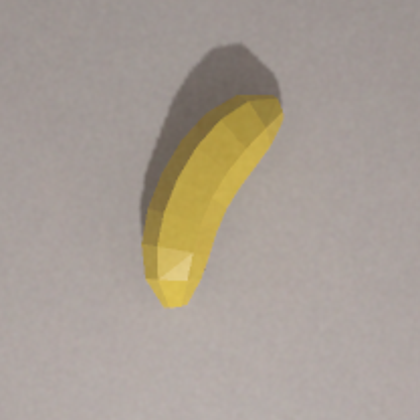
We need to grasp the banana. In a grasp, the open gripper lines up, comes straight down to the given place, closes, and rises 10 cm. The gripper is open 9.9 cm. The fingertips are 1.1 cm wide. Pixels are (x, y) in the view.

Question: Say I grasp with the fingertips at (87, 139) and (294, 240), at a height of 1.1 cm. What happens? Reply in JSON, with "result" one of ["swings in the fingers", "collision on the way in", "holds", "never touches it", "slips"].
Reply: {"result": "holds"}
